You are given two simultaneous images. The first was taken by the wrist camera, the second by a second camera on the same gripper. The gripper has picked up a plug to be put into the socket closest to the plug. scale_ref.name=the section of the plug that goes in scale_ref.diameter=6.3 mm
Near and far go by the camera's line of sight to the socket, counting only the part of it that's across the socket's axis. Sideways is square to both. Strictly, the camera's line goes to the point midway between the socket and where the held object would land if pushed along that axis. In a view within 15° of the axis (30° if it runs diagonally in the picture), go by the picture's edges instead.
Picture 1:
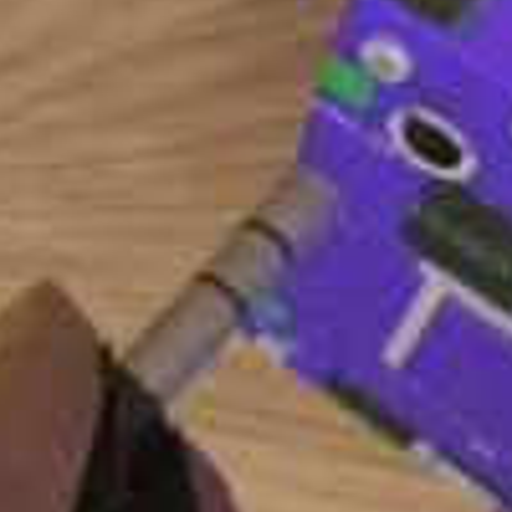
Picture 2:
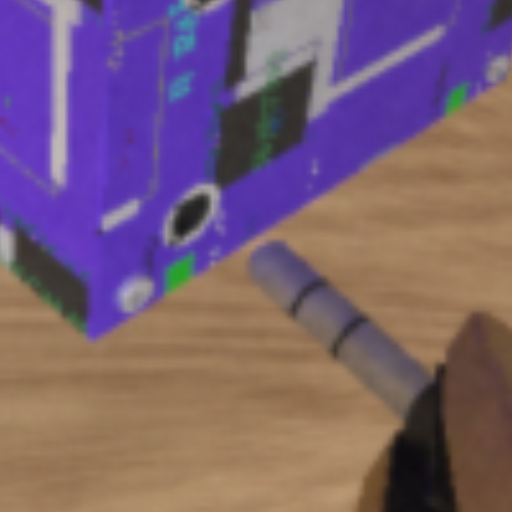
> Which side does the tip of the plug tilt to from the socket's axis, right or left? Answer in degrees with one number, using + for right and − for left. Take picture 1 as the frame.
3
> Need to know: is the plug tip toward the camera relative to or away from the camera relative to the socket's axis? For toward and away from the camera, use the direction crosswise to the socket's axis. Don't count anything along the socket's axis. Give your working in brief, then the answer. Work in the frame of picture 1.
Picture 1: tip at x=323, y=184, socket at x=431, y=144
Picture 2: tip at x=261, y=255, socket at x=191, y=215
Let g be the gap along the axis, d the offset away from picture 1's camera, and s the offset to the right in picture 1
s ≈ -5.6 mm
In picture 1 it looks 9.3 mm out along the axis: 0.85 g + 0.52 d + 0.01 s = 9.3
In picture 2 it looks -1.4 mm across the axis (down is positive): -0.71 d - 0.7 s = -1.4
Solving: g = 6.4 mm, d = 7.5 mm
=> Away
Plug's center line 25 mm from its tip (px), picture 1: x=163, y=359
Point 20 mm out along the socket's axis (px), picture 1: x=310, y=296
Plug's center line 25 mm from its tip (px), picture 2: x=399, y=380
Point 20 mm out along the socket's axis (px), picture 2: x=307, y=306
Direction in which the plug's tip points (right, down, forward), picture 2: [-0.73, -0.54, 0.42]
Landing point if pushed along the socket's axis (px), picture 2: x=226, y=228
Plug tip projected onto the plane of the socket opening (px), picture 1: x=359, y=139
